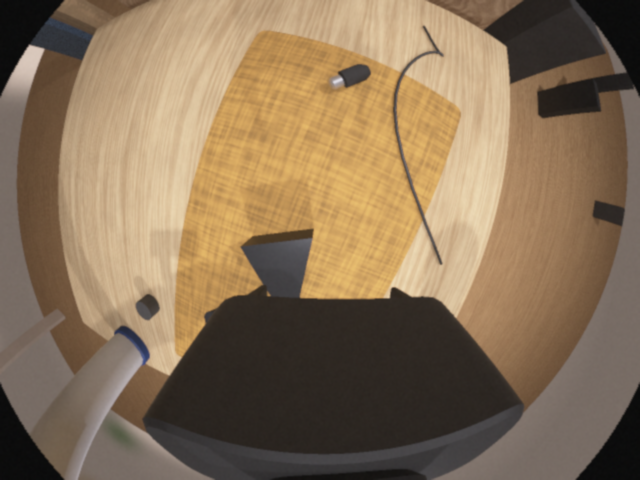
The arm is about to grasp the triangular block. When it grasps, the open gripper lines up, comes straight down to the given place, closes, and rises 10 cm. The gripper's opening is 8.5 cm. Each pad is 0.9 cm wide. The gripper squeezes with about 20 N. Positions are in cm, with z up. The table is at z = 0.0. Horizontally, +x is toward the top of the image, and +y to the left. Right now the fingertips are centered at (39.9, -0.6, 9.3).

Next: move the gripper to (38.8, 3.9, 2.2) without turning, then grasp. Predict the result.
It's held firmly, and lifts cleanly.

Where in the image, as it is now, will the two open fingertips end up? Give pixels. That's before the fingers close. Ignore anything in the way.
(242, 264) and (324, 267)

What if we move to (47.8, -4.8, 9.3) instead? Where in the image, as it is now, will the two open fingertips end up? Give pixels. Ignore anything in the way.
(329, 167) and (456, 180)

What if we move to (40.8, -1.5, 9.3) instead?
(279, 278) and (404, 279)

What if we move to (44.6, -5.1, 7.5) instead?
(332, 216) and (442, 221)
